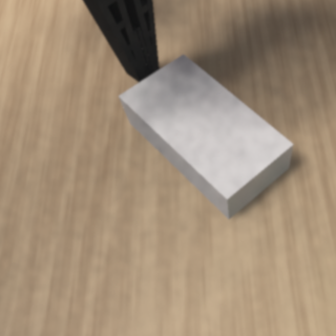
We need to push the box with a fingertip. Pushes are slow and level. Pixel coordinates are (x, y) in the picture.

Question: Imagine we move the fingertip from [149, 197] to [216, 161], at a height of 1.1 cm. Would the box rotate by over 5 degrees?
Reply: Yes.
